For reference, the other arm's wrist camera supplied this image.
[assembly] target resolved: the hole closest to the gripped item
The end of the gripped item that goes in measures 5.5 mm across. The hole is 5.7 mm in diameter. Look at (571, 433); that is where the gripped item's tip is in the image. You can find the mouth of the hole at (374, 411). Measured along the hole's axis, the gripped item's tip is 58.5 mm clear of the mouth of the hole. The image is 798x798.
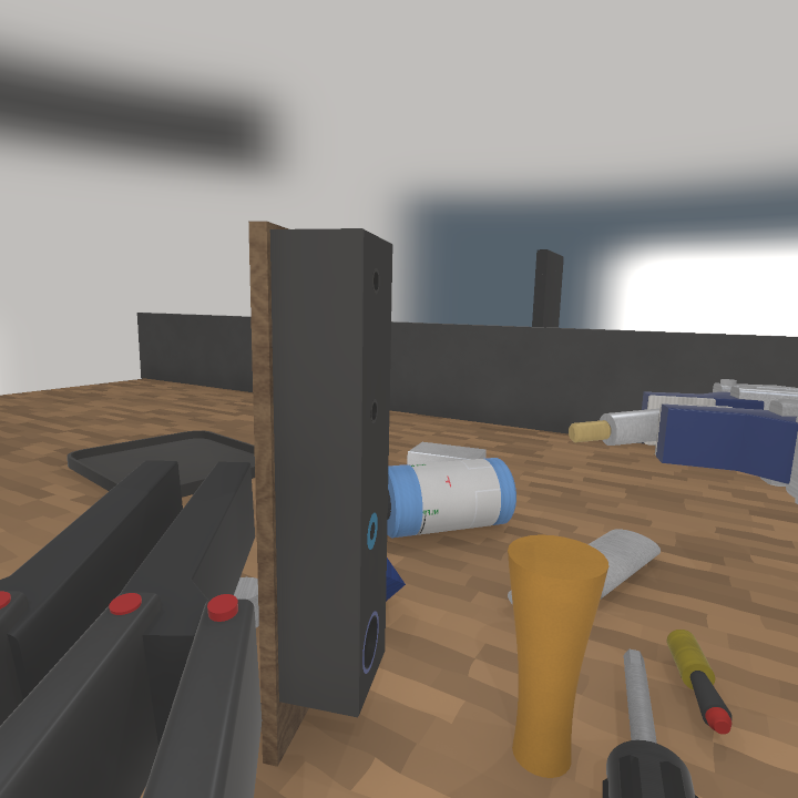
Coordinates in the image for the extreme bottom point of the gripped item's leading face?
(572, 439)
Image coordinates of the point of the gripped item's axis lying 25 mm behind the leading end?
(652, 425)
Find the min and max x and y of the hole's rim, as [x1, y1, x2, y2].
[371, 402, 376, 420]
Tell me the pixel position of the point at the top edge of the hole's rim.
(374, 402)
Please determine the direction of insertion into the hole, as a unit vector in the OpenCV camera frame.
[-0.97, -0.06, 0.22]
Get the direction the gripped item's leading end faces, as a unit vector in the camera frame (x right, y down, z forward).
[-0.98, 0.08, -0.16]
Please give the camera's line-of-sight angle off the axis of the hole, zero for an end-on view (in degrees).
75°
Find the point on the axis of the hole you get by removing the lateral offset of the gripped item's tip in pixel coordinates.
(571, 424)
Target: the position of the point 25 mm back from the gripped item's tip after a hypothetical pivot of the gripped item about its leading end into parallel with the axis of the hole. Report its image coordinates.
(668, 439)
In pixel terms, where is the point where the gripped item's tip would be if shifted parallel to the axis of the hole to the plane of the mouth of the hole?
(371, 419)
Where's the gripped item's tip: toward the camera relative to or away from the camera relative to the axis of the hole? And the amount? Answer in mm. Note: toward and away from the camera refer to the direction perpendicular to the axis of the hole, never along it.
Toward, 2.8 mm
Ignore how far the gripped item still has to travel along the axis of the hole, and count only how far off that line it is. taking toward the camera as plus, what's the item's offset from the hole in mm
+2.8 mm
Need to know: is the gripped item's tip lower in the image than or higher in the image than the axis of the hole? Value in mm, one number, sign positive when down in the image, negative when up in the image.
+2.4
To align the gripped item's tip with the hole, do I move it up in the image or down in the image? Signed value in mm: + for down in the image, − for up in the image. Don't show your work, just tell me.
-2.4
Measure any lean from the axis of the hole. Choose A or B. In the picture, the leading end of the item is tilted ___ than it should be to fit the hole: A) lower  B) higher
A
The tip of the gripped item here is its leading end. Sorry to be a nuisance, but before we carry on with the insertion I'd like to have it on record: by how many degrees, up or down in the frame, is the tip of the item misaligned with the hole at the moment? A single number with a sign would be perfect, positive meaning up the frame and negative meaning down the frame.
-9°
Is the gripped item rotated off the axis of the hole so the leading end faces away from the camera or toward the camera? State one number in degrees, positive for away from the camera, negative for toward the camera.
-22
